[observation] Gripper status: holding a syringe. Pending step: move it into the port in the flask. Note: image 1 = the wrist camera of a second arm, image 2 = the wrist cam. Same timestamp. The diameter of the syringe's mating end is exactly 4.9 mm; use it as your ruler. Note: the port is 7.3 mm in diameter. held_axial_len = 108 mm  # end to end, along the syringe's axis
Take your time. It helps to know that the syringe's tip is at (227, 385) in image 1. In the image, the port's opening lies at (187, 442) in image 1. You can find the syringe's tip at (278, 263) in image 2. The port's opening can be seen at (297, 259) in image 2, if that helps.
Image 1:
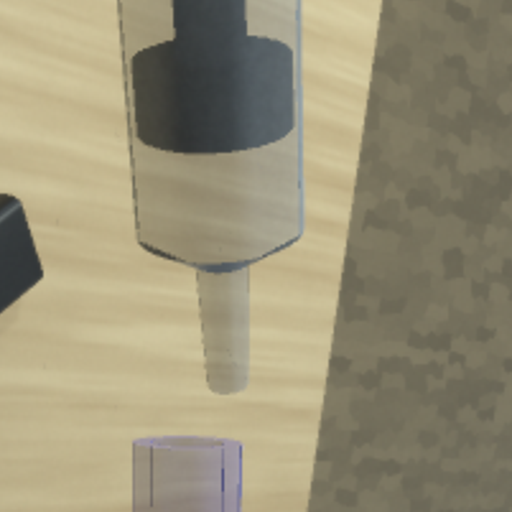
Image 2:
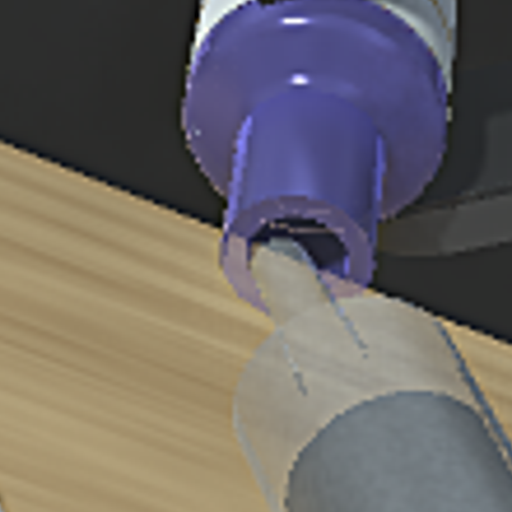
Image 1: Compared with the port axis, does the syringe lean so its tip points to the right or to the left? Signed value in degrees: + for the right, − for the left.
4

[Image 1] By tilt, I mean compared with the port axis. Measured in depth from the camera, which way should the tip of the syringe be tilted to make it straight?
Toward the camera

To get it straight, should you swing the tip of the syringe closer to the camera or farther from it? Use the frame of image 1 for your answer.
closer

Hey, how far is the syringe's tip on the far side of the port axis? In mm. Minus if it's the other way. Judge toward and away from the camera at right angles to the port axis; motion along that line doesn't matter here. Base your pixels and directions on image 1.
0
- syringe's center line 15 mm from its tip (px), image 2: (345, 391)
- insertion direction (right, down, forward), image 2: [0.01, -0.69, 0.73]
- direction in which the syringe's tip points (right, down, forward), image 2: [-0.35, -0.64, 0.68]
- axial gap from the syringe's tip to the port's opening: 6 mm
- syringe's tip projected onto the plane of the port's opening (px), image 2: (285, 215)
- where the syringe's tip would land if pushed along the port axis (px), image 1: (226, 443)

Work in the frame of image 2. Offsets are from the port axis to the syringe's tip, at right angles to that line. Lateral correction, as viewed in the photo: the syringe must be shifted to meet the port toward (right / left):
Right

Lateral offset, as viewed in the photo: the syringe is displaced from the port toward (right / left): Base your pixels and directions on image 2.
Left
